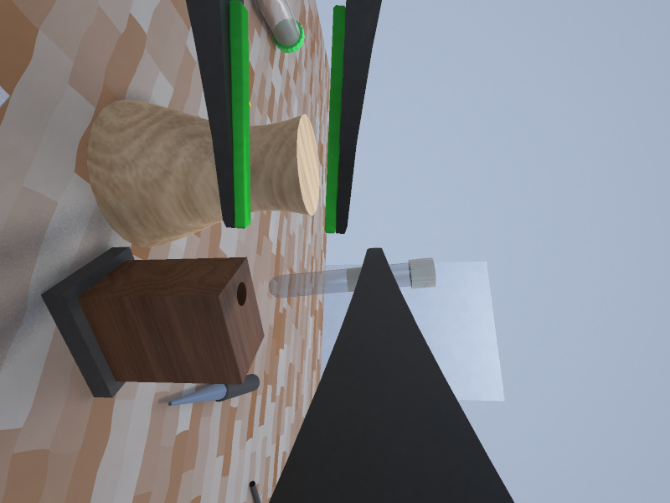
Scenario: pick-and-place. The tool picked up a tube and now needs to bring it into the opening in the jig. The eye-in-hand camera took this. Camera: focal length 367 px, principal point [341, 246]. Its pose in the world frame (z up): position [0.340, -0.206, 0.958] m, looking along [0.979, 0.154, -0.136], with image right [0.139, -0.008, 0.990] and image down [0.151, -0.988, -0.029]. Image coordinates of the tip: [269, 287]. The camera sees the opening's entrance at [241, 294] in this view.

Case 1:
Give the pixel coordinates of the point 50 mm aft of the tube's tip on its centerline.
[408, 274]
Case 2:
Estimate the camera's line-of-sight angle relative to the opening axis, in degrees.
67.0°
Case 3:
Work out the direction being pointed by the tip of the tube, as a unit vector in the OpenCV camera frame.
[-0.99, 0.10, 0.11]
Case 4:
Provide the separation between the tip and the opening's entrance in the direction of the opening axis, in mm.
11 mm
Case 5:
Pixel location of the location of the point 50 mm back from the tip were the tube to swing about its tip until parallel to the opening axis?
[409, 285]
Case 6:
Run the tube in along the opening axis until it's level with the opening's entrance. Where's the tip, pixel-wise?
[241, 287]
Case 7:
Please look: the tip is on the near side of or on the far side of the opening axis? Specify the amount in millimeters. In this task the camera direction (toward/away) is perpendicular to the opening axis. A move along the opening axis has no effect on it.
0 mm
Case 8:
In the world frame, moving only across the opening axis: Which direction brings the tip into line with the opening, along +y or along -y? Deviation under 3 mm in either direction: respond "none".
none
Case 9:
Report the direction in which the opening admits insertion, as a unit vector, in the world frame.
[0.00, 0.00, -1.00]
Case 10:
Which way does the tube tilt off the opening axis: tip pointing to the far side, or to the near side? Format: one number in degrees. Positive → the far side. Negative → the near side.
-1.1
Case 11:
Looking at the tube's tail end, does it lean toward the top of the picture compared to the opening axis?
yes
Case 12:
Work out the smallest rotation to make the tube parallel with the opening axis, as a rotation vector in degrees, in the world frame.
[4, -1, 0]
